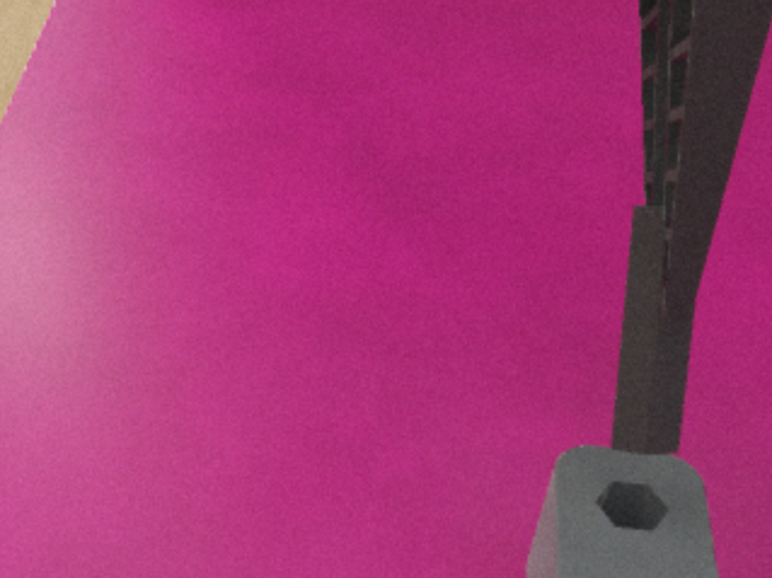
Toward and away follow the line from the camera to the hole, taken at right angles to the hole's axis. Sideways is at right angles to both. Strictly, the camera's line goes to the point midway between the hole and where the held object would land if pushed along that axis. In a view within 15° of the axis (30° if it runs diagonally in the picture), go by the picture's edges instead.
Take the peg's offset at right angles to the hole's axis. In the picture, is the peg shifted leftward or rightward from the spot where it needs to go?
It's shifted leftward.
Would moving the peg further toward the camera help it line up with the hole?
Yes
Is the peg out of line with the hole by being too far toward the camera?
No
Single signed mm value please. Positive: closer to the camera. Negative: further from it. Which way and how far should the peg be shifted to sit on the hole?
5.1
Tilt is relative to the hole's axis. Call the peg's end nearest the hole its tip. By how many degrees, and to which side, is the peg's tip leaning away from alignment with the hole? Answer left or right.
13.5 degrees, right
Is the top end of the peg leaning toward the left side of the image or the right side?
Left side
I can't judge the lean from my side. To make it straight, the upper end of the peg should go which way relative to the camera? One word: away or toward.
toward
